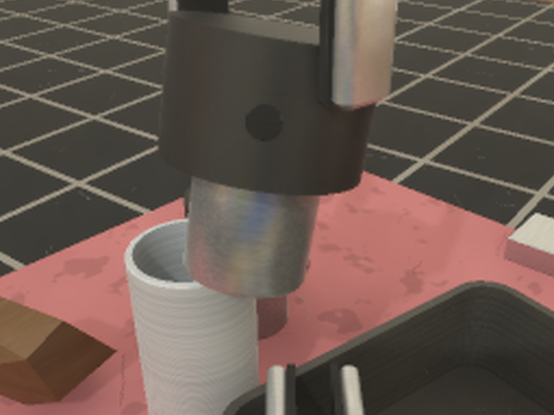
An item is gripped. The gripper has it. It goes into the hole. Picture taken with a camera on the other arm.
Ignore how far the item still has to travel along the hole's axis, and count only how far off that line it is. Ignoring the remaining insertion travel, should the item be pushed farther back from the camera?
Yes.

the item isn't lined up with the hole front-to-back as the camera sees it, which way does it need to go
back, away from the camera

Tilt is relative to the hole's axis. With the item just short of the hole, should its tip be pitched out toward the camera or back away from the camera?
Back away from the camera

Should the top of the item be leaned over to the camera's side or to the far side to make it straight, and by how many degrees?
To the camera's side, 9 degrees.

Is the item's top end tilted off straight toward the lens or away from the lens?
Away from the lens, 9 degrees.

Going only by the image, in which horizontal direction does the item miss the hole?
Rightward

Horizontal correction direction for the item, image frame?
left

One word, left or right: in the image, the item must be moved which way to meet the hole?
left

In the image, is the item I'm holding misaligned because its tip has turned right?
No

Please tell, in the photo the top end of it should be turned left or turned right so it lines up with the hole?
left

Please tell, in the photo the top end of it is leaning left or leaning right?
right
